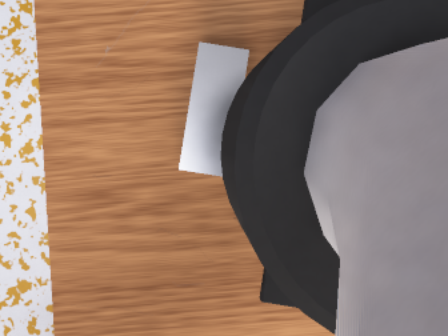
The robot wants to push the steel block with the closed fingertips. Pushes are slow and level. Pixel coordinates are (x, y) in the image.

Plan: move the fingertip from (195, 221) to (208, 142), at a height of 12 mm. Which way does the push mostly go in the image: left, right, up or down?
up

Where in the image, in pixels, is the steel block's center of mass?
(212, 110)

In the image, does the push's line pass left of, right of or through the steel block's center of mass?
Through it

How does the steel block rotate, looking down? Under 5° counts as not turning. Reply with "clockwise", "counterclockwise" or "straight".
straight
